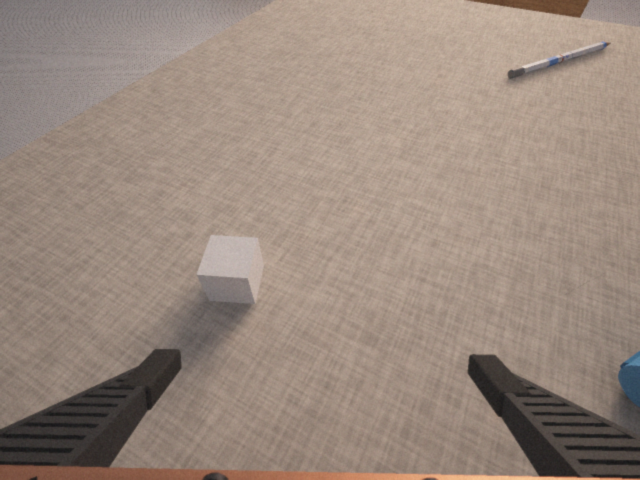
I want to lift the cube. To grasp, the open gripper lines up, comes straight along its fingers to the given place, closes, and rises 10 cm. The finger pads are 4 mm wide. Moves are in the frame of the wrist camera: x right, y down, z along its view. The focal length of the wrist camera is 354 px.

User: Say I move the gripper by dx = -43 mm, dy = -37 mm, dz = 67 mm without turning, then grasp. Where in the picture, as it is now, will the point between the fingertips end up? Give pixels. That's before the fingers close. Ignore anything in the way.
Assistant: [236, 243]

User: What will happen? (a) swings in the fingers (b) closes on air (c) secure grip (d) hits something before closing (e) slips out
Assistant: c
